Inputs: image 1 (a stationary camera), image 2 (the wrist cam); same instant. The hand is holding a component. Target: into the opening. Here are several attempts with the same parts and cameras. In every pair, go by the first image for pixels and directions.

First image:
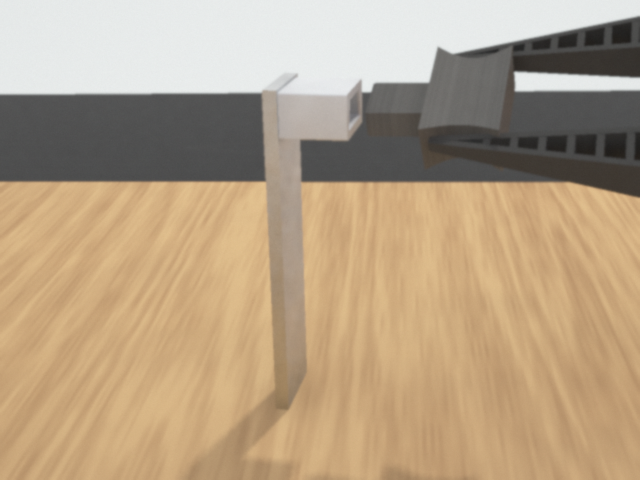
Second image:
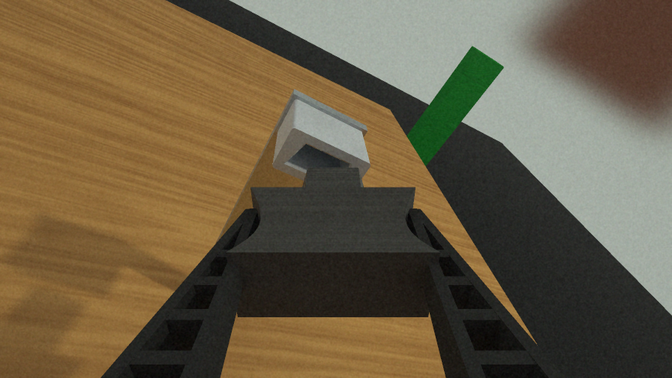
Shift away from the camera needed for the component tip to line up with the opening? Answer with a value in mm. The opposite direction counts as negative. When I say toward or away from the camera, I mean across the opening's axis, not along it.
-4
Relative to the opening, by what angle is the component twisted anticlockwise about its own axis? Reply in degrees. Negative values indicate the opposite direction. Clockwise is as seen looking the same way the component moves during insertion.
29
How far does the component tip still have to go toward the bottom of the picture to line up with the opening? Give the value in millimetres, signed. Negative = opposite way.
1
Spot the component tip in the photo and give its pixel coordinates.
(371, 106)
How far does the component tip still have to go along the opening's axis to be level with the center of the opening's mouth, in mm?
6 mm

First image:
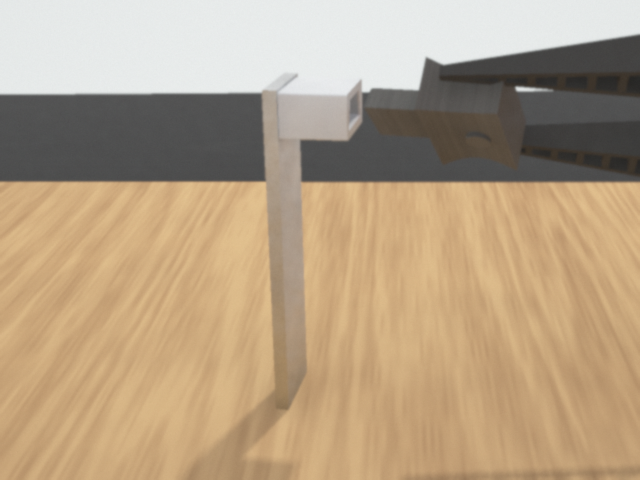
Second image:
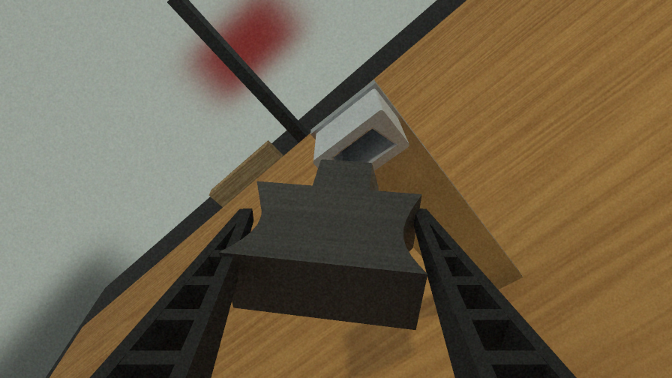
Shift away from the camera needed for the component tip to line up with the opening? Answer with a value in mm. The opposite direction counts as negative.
6
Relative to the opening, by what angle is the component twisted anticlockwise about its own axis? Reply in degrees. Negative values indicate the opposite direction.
-39
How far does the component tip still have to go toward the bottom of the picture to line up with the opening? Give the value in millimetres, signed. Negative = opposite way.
0
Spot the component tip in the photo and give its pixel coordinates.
(374, 110)
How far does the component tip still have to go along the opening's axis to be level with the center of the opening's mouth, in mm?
9 mm
